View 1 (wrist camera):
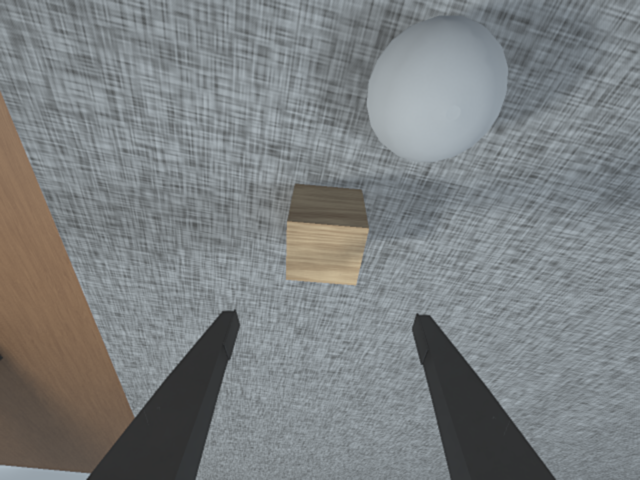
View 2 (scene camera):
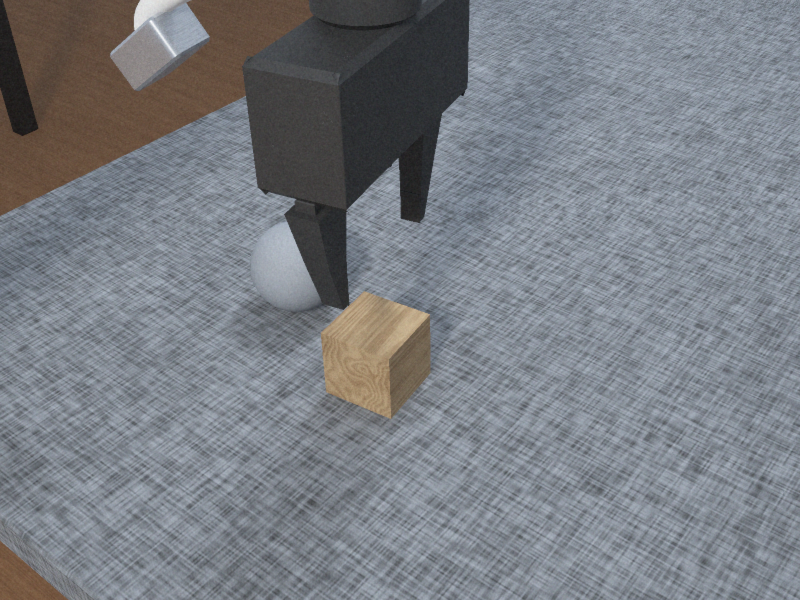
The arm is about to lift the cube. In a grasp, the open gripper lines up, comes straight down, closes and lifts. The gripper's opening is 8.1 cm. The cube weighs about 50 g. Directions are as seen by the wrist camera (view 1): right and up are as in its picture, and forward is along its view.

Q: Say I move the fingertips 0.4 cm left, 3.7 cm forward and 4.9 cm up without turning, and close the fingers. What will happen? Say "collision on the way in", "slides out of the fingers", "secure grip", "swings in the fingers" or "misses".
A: secure grip

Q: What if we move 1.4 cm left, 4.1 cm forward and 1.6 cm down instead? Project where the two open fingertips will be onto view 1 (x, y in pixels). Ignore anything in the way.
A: (234, 325) and (368, 328)

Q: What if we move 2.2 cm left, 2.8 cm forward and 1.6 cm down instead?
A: (212, 333) and (357, 336)

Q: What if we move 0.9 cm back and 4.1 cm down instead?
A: (232, 415) and (420, 421)

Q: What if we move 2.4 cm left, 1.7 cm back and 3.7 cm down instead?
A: (168, 418) and (368, 424)

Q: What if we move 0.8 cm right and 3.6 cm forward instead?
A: (268, 301) and (406, 303)

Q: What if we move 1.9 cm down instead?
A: (238, 357) and (413, 361)

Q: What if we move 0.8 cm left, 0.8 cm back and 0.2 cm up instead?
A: (216, 316) and (401, 320)
